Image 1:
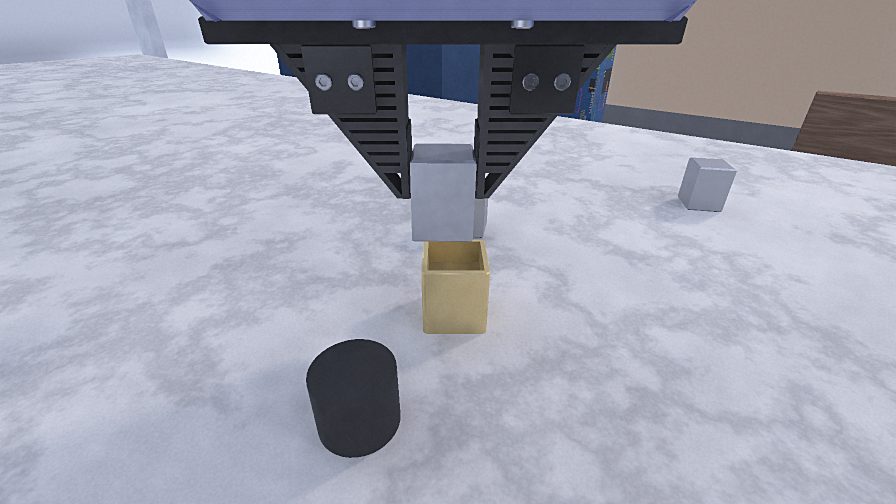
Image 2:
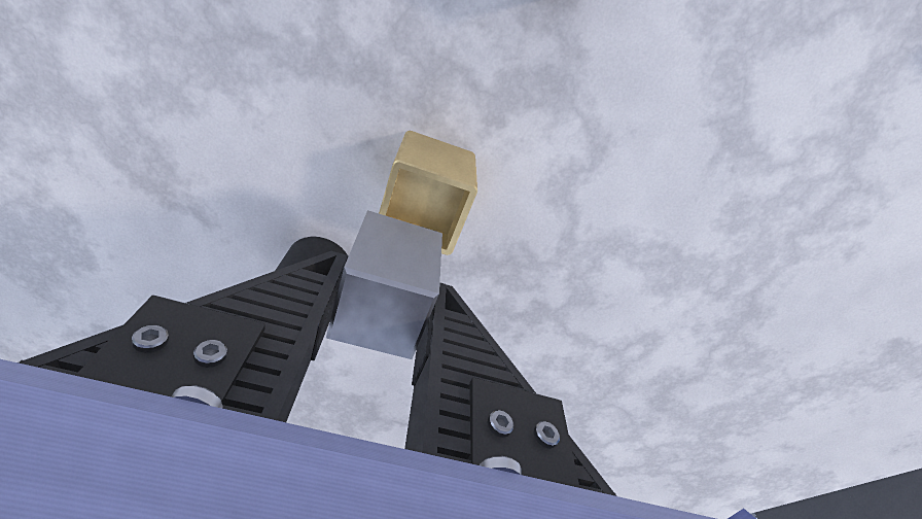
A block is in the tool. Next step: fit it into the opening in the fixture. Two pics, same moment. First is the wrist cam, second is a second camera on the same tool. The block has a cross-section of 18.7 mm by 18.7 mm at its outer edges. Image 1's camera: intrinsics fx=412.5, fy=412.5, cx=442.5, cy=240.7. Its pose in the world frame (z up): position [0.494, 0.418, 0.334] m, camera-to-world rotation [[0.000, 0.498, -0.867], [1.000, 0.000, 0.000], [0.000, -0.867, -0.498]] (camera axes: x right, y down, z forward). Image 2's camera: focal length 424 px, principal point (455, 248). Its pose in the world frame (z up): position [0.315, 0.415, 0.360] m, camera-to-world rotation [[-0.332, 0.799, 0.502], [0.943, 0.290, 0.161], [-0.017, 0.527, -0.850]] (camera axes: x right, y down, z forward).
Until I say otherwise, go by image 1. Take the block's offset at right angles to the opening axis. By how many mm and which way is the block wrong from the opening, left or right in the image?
4.4 mm left
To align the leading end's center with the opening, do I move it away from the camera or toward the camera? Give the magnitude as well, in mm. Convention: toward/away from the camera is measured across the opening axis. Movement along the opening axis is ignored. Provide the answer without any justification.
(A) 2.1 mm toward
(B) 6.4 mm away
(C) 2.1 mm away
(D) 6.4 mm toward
B
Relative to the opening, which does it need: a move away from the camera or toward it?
away
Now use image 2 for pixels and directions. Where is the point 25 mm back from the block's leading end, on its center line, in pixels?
(380, 315)
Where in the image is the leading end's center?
(395, 251)
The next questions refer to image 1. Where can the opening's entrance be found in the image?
(455, 255)
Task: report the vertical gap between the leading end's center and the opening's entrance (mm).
13.8 mm
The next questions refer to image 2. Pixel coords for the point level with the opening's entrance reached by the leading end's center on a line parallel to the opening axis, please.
(402, 225)
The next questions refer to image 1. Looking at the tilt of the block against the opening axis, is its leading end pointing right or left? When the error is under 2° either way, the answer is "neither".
neither
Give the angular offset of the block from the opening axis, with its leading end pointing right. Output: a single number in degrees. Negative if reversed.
-1
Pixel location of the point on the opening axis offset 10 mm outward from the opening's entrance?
(455, 230)
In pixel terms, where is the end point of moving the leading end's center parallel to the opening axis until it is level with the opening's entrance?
(442, 264)
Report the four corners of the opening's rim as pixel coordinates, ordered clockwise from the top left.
(428, 241), (480, 241), (484, 270), (426, 270)
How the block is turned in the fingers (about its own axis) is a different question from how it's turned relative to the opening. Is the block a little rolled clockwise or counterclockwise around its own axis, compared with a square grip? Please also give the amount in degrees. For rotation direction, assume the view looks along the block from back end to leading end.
0°
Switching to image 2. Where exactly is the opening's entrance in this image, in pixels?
(424, 211)
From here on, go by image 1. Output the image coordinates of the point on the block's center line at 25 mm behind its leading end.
(443, 155)
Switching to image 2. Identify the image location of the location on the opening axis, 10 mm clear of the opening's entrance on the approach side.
(421, 229)
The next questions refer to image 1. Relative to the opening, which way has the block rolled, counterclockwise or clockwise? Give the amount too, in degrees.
0°
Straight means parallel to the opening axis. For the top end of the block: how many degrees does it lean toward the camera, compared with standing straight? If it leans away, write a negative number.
-2°
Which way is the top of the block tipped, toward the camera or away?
away
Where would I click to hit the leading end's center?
(442, 229)
